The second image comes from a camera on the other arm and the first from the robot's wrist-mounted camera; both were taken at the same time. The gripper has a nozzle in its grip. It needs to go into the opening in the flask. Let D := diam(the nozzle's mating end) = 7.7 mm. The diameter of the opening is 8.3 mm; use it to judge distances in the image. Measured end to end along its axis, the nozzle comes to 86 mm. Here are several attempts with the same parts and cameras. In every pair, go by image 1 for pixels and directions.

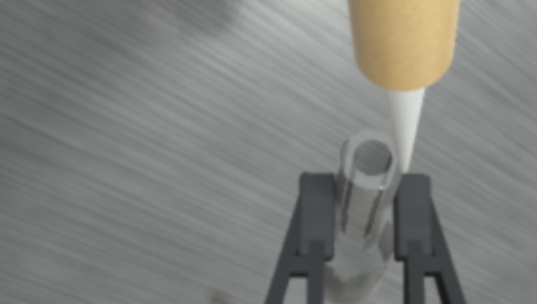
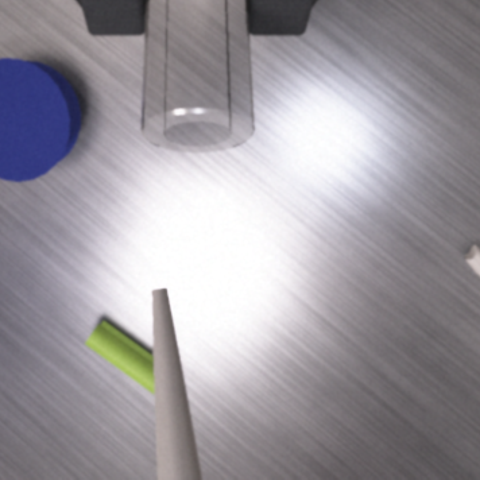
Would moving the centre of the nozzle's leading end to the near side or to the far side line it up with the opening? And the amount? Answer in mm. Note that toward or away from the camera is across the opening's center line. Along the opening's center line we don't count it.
Far side, 8.8 mm
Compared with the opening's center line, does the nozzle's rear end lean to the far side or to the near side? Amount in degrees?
Near side, 4°
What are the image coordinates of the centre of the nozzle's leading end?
[403, 168]
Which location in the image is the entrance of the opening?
[372, 157]
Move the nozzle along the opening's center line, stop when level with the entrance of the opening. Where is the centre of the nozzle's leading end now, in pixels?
[391, 204]
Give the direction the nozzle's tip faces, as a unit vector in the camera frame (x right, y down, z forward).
[0.00, 0.48, 0.88]

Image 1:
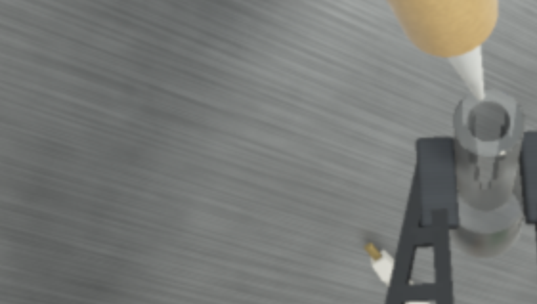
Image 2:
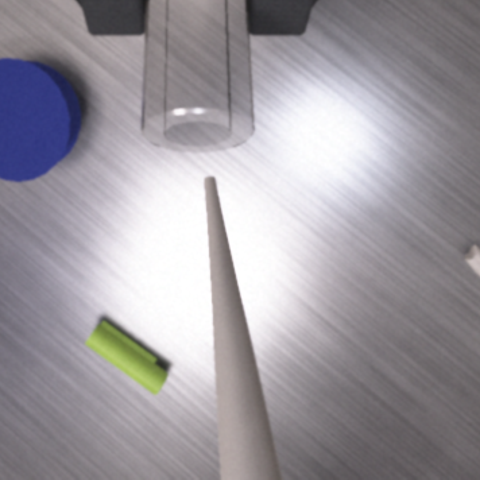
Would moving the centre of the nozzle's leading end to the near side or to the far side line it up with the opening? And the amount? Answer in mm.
Near side, 3.3 mm
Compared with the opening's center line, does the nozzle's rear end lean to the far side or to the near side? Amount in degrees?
Near side, 7°
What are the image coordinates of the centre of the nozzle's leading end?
[480, 96]
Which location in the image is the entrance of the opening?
[488, 121]
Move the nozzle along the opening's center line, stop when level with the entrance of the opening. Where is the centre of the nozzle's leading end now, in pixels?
[479, 105]
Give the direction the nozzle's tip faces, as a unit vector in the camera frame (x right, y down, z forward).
[0.18, 0.30, 0.94]

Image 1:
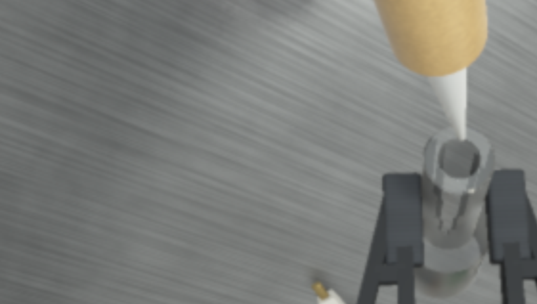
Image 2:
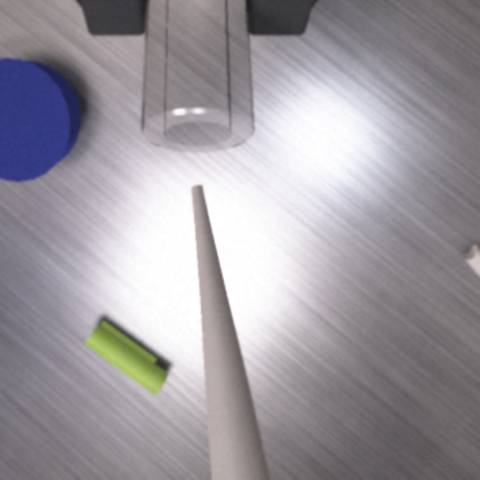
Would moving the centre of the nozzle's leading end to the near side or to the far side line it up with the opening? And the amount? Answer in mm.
Near side, 2.1 mm
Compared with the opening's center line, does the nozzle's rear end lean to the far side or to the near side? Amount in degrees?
Near side, 5°
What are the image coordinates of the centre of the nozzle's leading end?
[461, 136]
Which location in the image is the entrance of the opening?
[459, 158]
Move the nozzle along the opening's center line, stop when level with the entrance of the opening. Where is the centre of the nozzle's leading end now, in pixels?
[459, 148]
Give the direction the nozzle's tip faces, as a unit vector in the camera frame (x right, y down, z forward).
[0.13, 0.40, 0.91]

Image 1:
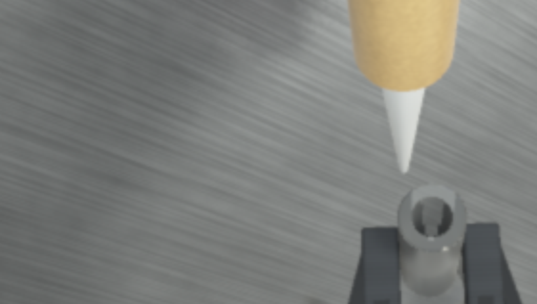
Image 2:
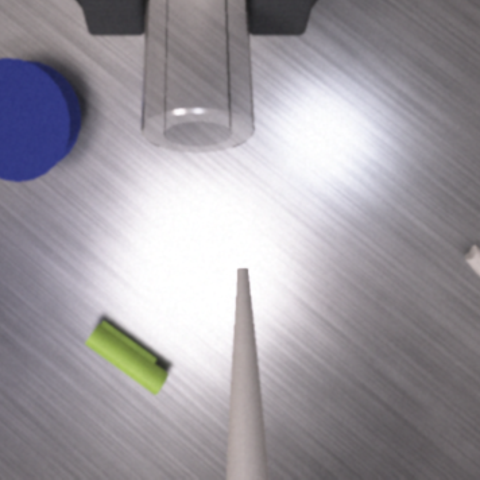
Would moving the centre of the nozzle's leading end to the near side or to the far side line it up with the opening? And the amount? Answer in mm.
Near side, 4.5 mm
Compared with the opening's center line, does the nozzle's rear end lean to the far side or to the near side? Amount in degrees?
Far side, 1°
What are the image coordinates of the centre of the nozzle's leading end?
[403, 168]
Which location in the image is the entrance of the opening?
[432, 216]
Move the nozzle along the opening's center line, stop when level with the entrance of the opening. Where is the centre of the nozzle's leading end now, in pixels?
[404, 194]
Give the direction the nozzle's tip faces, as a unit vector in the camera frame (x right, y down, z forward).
[0.00, 0.48, 0.88]
